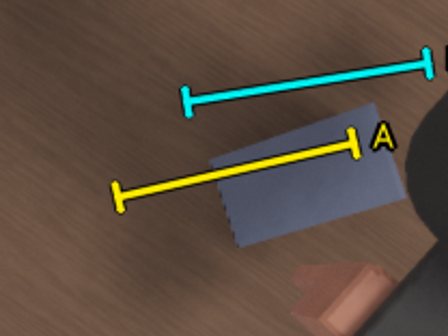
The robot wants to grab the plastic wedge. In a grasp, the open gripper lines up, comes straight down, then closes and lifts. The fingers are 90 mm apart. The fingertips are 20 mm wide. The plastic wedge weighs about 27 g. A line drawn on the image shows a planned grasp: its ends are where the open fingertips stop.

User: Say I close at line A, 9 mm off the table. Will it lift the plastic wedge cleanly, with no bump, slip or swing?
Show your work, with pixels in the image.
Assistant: Open fingertips: (118, 197) and (353, 143)
Way in: a finger hits the plastic wedge at (385, 154).
Answer: No
